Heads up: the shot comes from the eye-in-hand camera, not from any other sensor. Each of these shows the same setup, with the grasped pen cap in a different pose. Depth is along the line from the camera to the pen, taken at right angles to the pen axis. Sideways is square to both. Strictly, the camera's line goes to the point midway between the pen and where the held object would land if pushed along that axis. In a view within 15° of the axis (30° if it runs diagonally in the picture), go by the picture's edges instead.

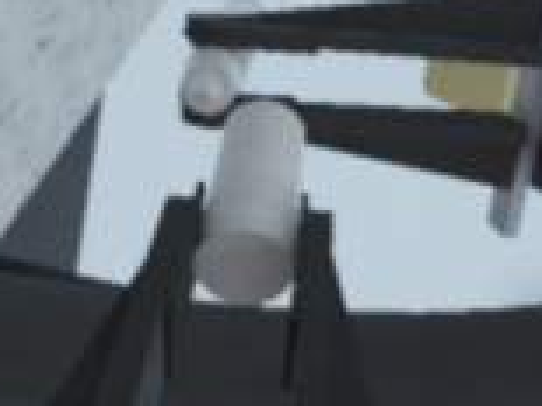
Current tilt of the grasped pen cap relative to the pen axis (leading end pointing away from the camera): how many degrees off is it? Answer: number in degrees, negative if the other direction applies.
-14

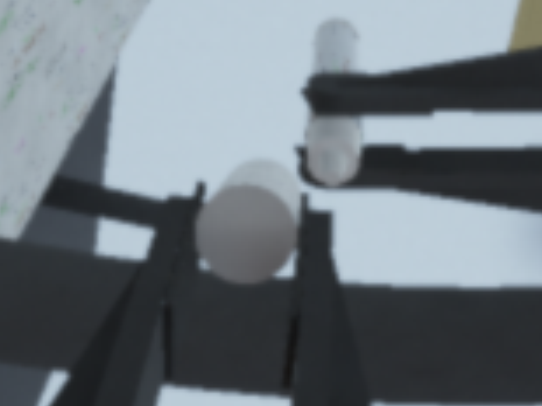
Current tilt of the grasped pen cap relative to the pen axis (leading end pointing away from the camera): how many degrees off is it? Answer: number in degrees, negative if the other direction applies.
20
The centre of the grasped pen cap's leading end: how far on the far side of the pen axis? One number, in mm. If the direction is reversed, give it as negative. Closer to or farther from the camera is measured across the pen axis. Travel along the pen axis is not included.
-2.9

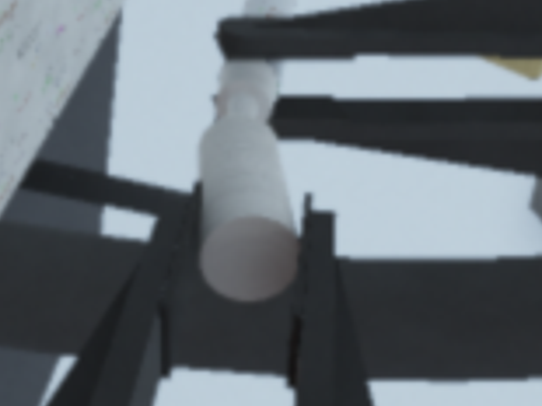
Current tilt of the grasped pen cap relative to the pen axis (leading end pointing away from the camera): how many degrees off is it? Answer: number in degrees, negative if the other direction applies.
3
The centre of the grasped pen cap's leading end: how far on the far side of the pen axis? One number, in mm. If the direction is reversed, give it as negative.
0.9

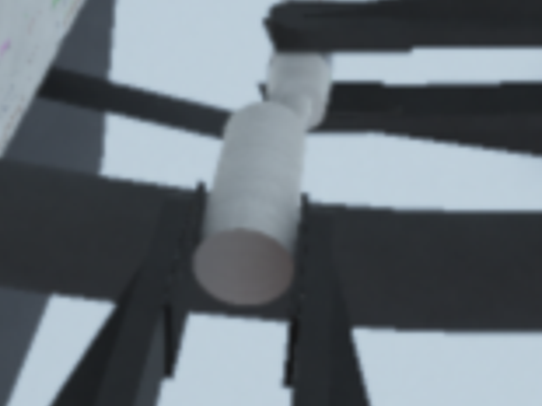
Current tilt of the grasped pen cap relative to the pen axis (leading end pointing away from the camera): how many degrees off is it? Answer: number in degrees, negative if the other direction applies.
0
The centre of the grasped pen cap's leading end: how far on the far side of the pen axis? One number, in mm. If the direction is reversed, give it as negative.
2.3

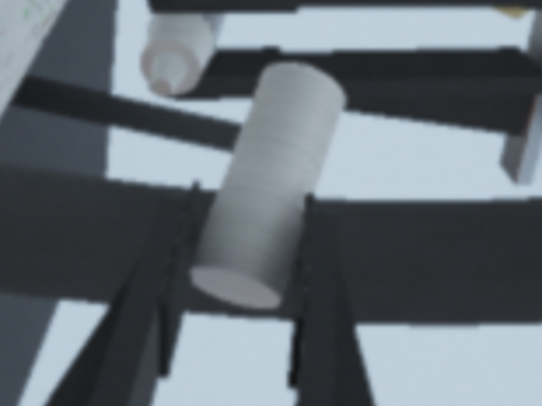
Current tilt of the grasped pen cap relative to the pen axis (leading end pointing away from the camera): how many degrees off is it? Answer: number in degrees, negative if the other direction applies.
-32
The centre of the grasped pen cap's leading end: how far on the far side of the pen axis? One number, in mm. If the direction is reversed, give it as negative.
-11.1

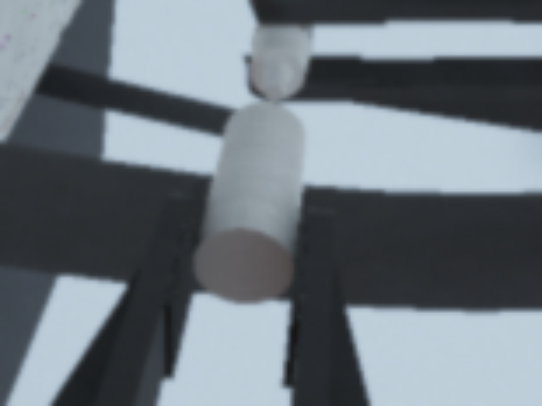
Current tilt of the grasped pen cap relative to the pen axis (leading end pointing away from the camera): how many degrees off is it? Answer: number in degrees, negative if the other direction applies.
0
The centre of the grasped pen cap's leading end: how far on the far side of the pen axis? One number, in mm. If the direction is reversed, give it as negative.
0.0

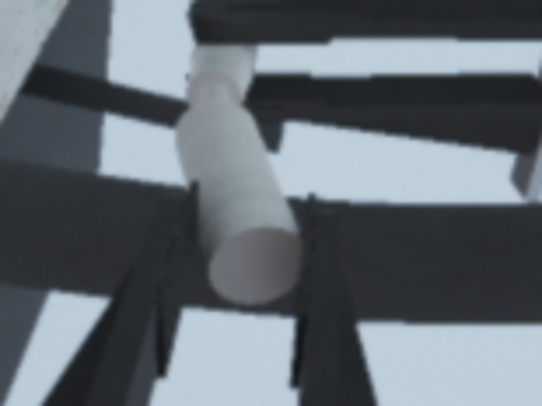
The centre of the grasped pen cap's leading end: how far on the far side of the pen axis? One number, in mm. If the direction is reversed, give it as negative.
-2.7

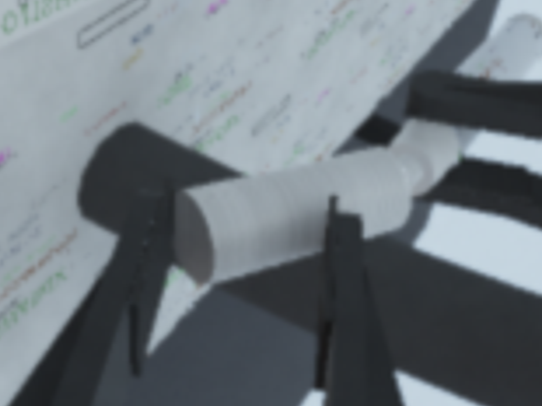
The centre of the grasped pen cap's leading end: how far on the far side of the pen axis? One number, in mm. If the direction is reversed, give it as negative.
-5.0
